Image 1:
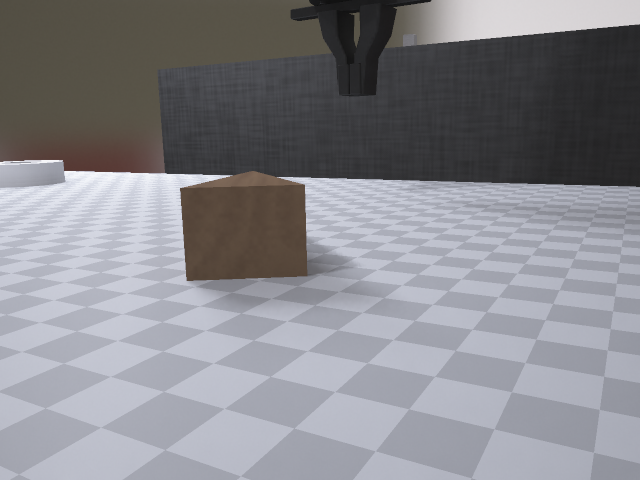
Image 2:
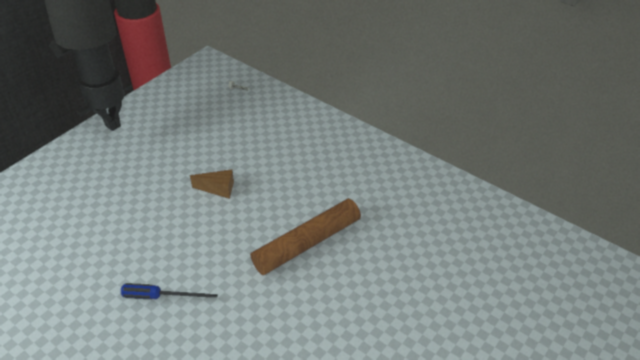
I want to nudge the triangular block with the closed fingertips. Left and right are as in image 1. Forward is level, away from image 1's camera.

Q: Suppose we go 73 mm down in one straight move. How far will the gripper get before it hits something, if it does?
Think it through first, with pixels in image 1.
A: Path of the gripper's tip: [357, 95] to [358, 213]
Height above the table: 63 mm to -10 mm
After 64 mm, a finger hits the table at [360, 200].
Answer: About 64 mm
